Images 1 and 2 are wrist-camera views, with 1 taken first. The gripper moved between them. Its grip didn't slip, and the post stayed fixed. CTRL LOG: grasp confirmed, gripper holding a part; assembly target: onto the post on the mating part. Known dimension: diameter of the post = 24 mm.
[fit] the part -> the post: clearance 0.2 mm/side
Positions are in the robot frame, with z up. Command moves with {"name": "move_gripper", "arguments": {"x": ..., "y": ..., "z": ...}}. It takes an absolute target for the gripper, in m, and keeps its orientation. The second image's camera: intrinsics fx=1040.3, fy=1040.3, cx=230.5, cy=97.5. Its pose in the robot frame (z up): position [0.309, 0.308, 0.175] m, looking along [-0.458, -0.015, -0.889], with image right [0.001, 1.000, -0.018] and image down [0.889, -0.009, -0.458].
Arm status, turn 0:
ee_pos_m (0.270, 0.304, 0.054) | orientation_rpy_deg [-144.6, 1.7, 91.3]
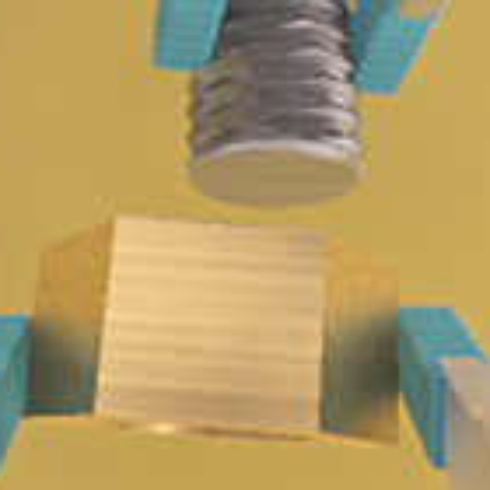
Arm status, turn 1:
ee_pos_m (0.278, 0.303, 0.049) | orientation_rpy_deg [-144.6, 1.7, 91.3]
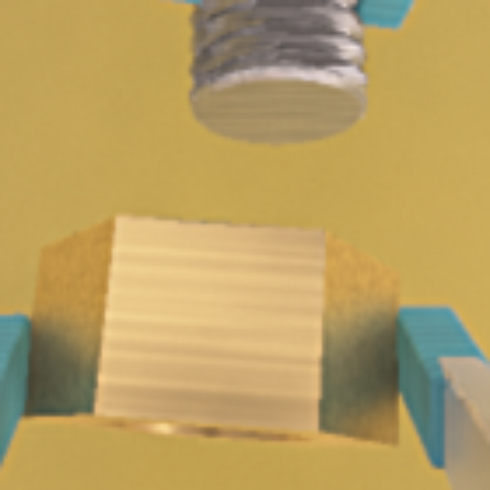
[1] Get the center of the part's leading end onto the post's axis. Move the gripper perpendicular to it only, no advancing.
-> {"name": "move_gripper", "arguments": {"x": 0.278, "y": 0.311, "z": 0.049}}

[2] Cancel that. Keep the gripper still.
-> {"name": "move_gripper", "arguments": {"x": 0.278, "y": 0.303, "z": 0.049}}

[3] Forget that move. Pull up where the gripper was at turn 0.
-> (0.270, 0.304, 0.054)

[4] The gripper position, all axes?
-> (0.278, 0.303, 0.049)

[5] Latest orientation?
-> [-144.6, 1.7, 91.3]
